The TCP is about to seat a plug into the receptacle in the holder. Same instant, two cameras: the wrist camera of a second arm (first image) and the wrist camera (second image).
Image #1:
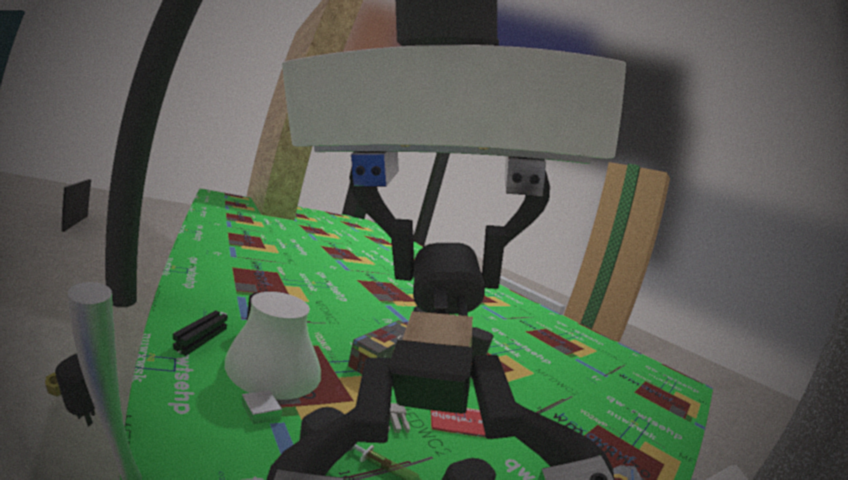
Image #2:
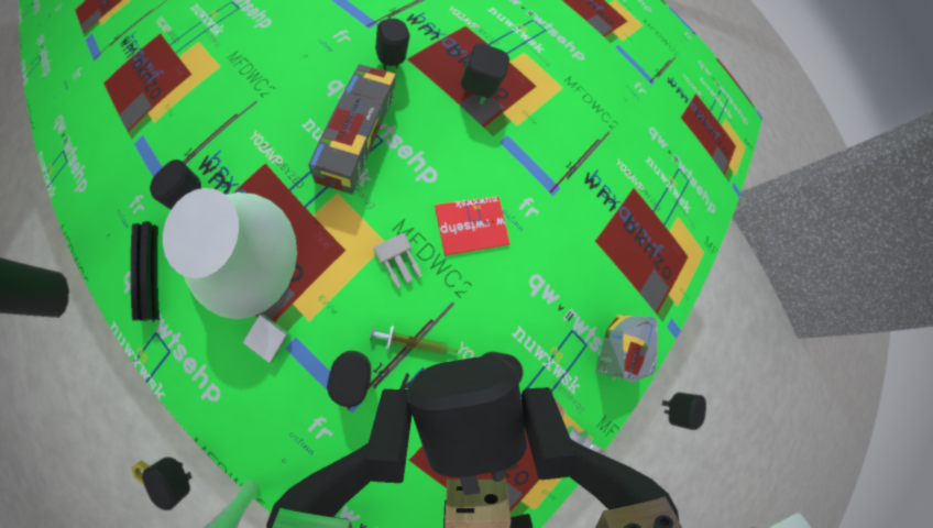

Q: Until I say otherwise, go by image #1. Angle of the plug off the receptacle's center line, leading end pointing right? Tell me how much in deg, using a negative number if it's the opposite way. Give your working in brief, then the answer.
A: Leading end at (451, 318)
50 mm back along its center line: (446, 263)
If it were straight, that would be at (462, 260)
The difference has a component of 15.2 px left
At about 1.66 px/mm, that's 15.2 / 1.66 = 9.2 mm
Its tail end leans asin(9.2 / 50) = 11° that way, so its leading end points right
Final answer: 11
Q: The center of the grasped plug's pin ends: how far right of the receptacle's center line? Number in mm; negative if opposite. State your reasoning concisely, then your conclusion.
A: Leading end at (451, 318), receptacle at (442, 332)
Gap along the axis ≈ 11.4 mm
Pushed straight in, it lands at (448, 335)
Its miss has a component of 5.9 px right
Scale that way ≈ 2.2 px/mm
Offset = 5.9 / 2.2 = 2.7 mm
Final answer: 2.7
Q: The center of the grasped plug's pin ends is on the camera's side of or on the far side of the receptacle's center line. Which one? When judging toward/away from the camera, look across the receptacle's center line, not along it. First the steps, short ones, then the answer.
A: Image #1: leading end at (451, 318), receptacle at (442, 332)
Image #2: leading end at (484, 480), receptacle at (477, 499)
Let g be the gap along the axis, d the offset away from image #1's camera, and s the offset to the right in image #1
s ≈ 2.7 mm
In image #1 it looks 7.6 mm out along the axis: 0.74 g - 0.68 d + 0.01 s = 7.6
In image #2 it looks 8.2 mm out along the axis: 0.6 g + 0.78 d + 0.18 s = 8.2
Solving: g = 11.3 mm, d = 1.2 mm
Final answer: far side
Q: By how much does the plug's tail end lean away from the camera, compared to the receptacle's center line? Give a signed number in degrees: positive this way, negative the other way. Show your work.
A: Leading end at (451, 318)
50 mm back along its center line: (446, 263)
If it were straight, that would be at (462, 260)
The difference has a component of 4.9 px away from the camera
At about 1.36 px/mm, that's 4.9 / 1.36 = 3.6 mm
Its tail end leans asin(3.6 / 50) = 4° that way, so its leading end points towards the camera
Final answer: 4
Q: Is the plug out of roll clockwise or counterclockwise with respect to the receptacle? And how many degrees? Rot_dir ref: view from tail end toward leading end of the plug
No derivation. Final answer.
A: 2° counterclockwise
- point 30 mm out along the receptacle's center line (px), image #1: (451, 291)
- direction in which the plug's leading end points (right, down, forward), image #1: [0.00, 0.47, -0.88]
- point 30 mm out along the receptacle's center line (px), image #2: (480, 453)
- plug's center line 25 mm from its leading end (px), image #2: (474, 437)
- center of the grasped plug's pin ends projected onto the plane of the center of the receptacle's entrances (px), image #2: (483, 496)
